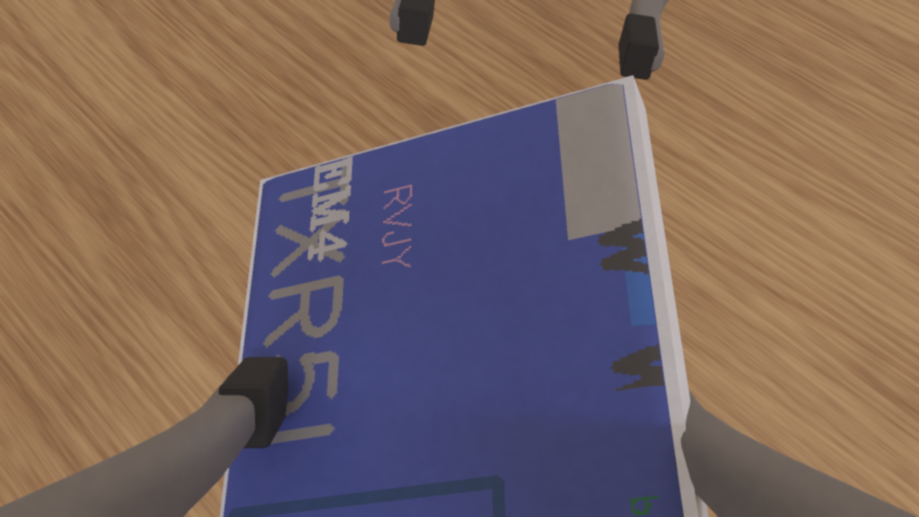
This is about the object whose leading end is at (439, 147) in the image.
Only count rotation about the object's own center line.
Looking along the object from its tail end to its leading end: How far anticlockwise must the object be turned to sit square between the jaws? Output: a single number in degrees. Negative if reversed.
-23
